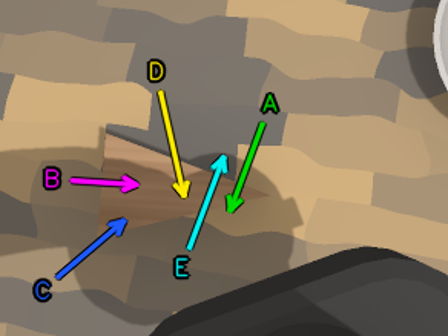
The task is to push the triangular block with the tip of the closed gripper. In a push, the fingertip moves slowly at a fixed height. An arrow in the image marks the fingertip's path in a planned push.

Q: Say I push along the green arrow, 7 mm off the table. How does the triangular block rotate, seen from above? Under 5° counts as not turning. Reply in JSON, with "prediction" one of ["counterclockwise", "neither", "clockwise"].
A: {"prediction": "clockwise"}
